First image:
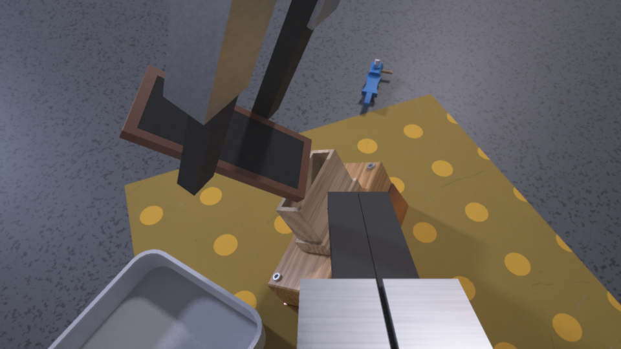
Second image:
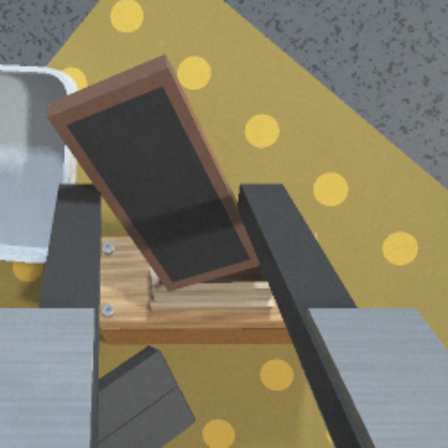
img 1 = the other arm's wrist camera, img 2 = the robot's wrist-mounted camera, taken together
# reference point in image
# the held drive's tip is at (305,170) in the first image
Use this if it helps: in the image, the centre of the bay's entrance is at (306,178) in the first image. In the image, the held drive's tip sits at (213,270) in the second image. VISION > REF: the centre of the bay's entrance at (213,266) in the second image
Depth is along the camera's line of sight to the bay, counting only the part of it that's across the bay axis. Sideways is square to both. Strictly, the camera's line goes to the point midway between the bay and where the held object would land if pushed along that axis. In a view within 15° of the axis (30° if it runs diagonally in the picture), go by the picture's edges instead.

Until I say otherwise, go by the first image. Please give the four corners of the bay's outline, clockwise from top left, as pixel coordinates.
(313,153), (329,152), (298,207), (281,206)

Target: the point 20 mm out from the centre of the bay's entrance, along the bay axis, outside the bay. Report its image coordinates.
(289,153)

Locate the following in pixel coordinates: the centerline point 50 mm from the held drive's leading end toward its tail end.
(221,135)

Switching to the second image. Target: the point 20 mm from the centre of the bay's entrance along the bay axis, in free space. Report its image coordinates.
(215,253)

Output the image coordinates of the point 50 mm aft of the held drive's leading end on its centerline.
(162,183)

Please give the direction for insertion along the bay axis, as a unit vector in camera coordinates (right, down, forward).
[0.12, 0.41, 0.90]

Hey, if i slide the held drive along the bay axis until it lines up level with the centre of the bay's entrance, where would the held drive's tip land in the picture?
(212,274)

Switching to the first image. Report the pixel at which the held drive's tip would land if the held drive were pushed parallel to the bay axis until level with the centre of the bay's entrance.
(310,178)

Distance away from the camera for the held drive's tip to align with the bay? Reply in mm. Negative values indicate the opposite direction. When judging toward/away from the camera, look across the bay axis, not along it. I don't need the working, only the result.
2.5

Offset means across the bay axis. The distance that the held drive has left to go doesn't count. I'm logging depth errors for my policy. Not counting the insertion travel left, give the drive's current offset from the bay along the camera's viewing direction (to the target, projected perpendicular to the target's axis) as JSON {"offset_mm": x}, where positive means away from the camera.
{"offset_mm": -2.5}

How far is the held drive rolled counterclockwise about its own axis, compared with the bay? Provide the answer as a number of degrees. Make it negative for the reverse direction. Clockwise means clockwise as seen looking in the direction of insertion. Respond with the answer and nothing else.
8

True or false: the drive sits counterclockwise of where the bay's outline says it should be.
True.
